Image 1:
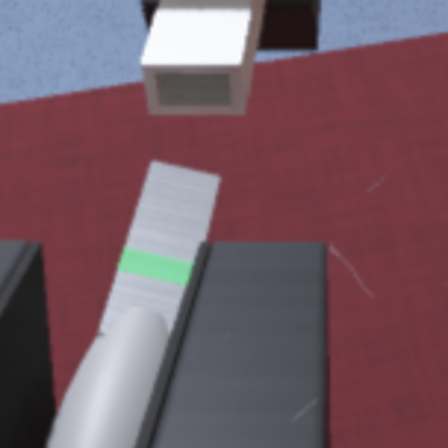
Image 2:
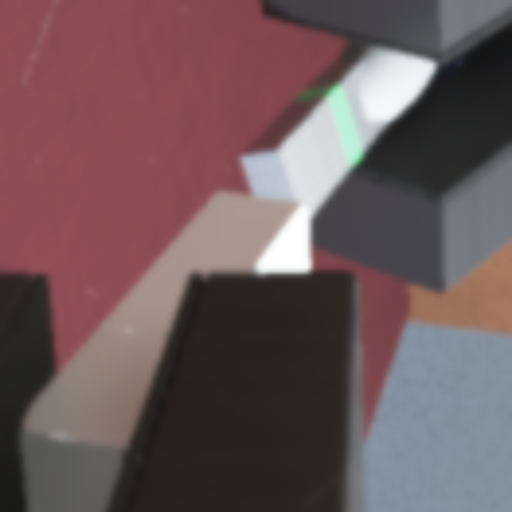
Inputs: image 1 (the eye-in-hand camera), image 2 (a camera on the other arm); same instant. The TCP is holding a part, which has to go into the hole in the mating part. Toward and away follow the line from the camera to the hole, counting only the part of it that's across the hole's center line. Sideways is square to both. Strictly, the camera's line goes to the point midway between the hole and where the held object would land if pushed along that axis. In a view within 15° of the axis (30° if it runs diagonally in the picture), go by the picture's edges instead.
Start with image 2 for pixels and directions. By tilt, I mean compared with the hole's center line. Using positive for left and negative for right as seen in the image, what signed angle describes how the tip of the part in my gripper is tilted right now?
2°

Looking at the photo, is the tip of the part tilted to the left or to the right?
To the left.

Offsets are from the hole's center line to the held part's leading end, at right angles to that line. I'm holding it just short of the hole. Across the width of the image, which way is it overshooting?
To the left.

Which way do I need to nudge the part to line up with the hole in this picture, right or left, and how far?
Right, 2.9 mm

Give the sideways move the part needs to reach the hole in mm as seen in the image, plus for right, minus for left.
+2.9 mm
